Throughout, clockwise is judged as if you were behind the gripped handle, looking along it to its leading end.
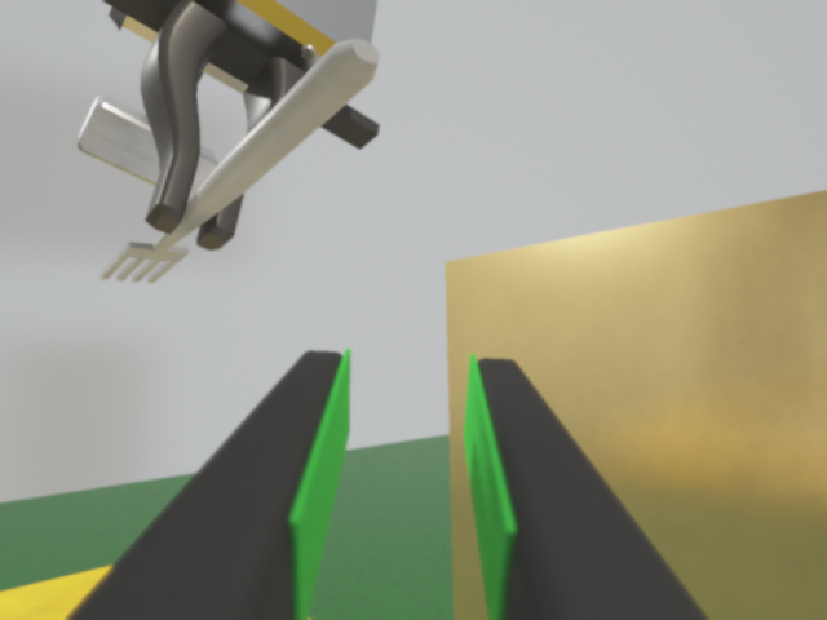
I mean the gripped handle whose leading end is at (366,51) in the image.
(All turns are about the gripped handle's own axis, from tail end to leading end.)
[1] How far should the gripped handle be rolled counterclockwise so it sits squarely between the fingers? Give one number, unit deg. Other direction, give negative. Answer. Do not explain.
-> 17
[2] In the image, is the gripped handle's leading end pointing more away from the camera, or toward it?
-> Toward
